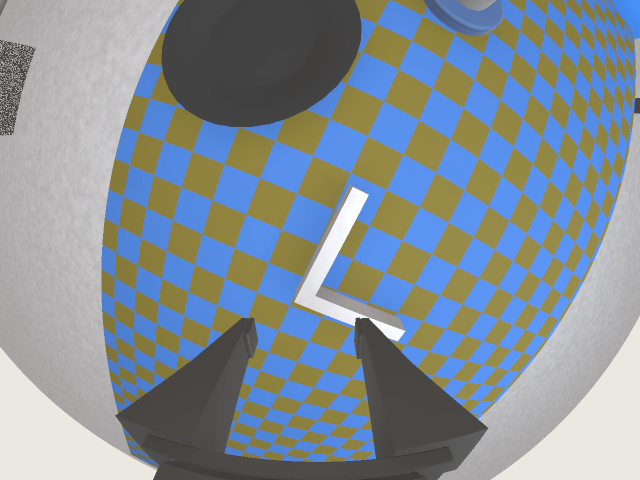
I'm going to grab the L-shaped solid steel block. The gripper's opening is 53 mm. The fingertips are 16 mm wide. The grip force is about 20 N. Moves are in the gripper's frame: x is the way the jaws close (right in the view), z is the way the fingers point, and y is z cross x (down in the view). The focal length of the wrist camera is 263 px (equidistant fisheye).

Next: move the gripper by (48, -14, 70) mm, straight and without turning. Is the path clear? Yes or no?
Yes

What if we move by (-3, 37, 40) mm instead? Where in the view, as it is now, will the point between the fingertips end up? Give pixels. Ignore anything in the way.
(305, 337)

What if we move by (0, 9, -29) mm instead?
(302, 382)

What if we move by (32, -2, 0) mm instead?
(364, 325)

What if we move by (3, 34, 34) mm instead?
(313, 339)
